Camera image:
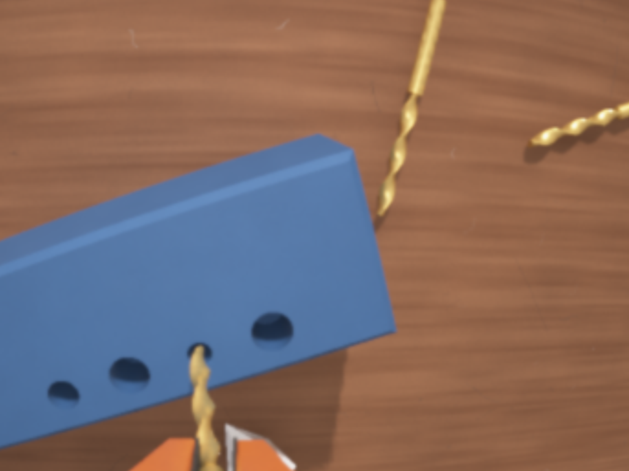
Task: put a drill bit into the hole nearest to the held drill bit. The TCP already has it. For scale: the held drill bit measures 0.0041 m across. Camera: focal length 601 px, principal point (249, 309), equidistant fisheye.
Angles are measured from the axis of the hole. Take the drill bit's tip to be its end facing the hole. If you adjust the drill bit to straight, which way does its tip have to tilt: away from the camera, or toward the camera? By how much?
Away from the camera, 10 degrees
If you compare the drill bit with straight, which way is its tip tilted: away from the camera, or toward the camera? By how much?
Toward the camera, 10 degrees
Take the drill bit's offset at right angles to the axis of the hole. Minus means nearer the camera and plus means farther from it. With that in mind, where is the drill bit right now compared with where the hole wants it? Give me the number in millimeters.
-1 mm
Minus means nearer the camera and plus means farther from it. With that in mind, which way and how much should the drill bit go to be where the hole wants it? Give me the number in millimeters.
+1 mm
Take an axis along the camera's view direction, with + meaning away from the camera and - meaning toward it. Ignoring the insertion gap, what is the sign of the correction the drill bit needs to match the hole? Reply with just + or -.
+
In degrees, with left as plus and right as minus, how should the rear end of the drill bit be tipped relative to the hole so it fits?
+4°
